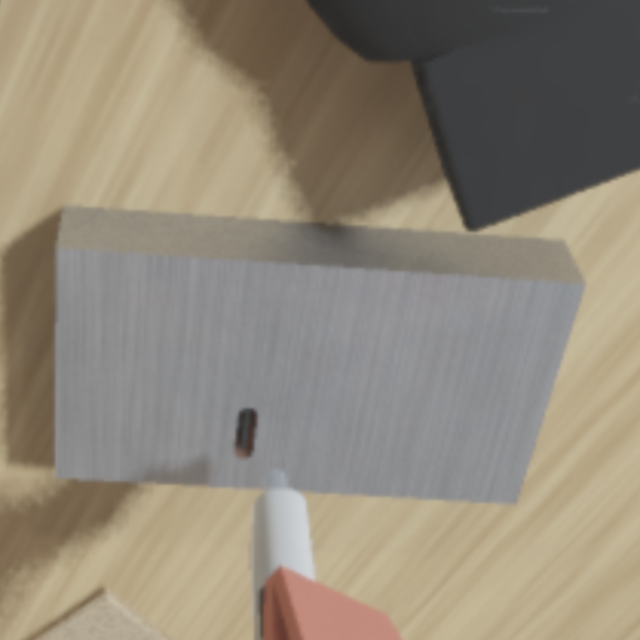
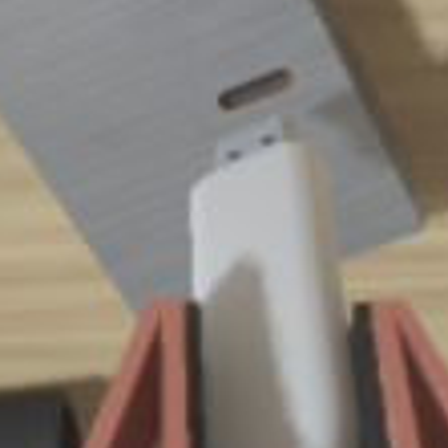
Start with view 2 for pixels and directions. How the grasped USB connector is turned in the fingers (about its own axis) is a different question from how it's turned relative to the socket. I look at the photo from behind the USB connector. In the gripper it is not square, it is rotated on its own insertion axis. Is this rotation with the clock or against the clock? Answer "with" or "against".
against

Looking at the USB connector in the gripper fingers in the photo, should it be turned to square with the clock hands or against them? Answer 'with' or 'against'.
with

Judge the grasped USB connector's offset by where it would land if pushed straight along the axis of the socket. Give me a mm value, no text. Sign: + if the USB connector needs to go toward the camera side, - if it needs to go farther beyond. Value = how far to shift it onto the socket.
-3.4

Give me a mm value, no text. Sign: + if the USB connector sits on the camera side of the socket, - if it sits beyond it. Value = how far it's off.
3.4
